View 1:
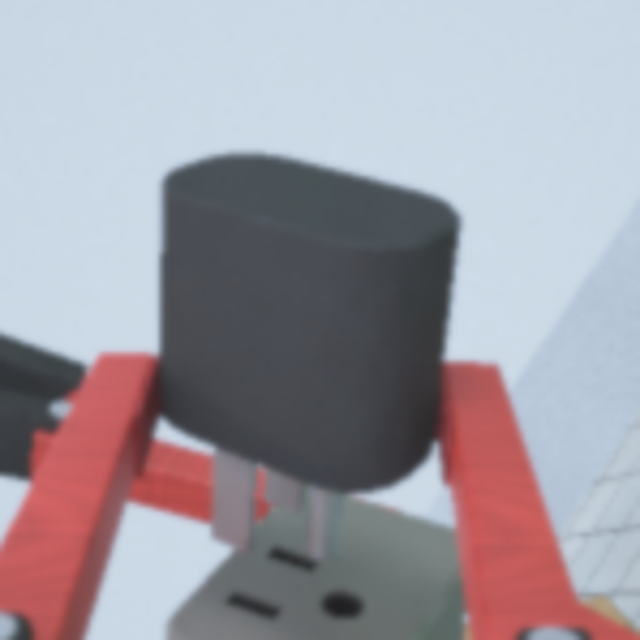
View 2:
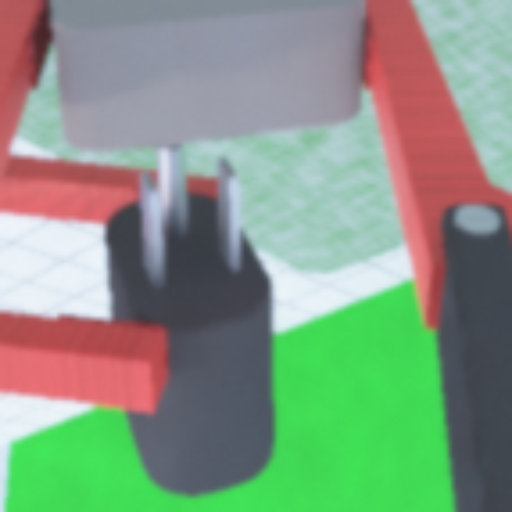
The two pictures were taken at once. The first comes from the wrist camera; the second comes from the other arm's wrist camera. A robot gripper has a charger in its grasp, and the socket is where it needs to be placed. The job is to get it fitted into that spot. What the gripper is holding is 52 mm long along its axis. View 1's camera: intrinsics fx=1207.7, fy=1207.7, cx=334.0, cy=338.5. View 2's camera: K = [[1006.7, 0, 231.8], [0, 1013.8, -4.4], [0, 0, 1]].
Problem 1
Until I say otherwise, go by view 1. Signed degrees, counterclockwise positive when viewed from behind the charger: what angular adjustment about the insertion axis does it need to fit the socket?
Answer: +8

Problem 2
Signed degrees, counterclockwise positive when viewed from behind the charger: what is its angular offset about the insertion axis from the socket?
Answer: -8

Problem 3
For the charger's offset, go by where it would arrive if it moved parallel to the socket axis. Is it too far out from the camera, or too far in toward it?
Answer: Too far out from the camera, 1.2 mm.

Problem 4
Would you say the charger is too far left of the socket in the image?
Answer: Yes
